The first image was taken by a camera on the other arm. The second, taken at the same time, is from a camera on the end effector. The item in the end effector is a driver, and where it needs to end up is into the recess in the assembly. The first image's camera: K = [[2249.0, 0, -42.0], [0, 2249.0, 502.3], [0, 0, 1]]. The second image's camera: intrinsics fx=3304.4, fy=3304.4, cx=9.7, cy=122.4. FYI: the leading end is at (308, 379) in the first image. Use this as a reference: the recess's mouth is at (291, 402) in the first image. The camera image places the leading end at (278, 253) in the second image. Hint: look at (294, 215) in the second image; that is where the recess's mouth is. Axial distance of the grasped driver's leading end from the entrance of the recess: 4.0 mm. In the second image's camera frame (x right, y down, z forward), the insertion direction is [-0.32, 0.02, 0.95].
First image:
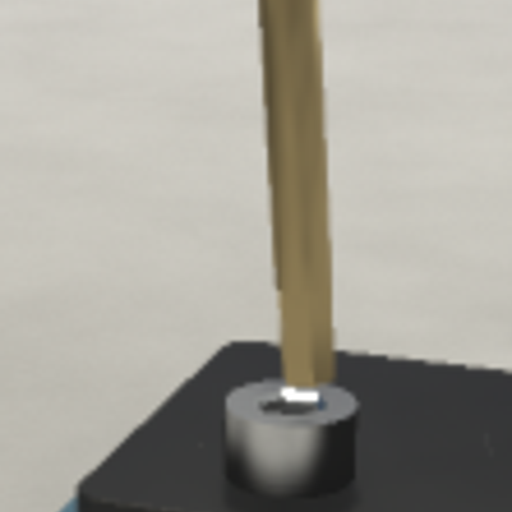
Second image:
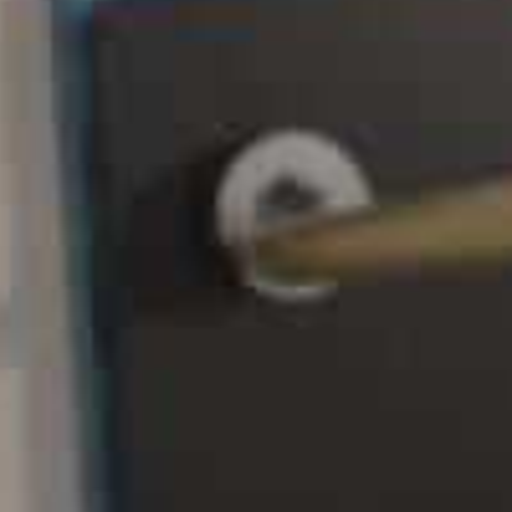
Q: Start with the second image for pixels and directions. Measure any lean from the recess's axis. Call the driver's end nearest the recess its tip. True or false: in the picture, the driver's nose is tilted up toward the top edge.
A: False
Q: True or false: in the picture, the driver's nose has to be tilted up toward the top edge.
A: True
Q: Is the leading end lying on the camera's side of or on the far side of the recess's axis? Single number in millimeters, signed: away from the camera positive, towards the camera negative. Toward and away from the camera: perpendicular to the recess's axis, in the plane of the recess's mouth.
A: -3.1
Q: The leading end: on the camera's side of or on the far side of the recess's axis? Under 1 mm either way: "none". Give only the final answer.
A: camera's side
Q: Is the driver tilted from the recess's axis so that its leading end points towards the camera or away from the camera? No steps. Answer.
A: away
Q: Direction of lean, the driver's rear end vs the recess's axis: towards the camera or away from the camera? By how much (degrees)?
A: towards, 4°
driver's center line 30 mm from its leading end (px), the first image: (293, 82)
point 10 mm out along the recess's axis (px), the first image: (293, 308)
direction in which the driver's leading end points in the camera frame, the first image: [0.11, 0.90, 0.41]
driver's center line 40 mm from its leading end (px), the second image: (476, 227)
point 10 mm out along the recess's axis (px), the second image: (345, 216)
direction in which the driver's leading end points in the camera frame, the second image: [-0.26, 0.08, 0.96]
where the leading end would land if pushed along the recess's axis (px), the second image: (259, 252)
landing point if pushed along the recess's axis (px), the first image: (307, 417)
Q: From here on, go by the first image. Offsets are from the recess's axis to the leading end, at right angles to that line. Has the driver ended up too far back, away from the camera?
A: No
